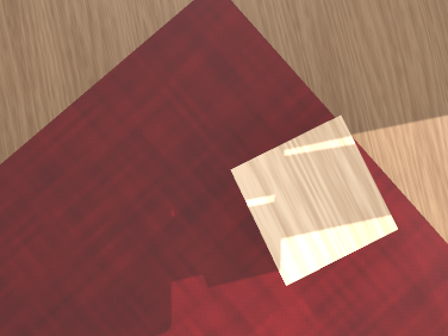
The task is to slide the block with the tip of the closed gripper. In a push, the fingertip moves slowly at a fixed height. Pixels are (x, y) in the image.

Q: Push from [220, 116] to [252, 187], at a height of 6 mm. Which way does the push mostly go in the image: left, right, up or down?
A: down

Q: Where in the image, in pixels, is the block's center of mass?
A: [314, 196]

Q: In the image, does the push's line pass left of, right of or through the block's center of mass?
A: Left of it

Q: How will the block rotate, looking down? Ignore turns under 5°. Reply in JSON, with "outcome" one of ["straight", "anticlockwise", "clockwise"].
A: {"outcome": "anticlockwise"}
